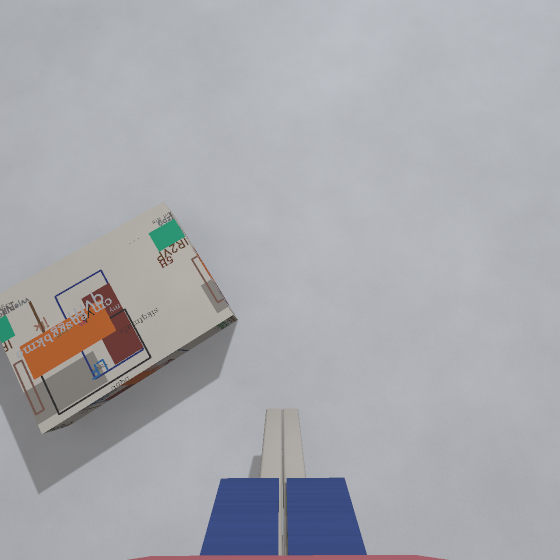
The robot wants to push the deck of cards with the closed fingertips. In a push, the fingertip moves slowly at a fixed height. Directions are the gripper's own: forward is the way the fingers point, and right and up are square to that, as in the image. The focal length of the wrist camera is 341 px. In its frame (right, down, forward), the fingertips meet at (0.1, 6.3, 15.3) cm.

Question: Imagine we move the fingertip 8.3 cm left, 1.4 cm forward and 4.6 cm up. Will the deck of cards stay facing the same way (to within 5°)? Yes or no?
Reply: Yes

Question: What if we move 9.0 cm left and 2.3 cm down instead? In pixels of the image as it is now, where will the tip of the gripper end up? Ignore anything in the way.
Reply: (84, 470)

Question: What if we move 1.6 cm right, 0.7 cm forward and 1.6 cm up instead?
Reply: (316, 379)

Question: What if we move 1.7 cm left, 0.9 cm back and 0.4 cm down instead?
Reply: (242, 439)

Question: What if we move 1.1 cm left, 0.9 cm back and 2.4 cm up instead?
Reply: (256, 373)

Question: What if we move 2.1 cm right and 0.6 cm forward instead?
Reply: (327, 414)
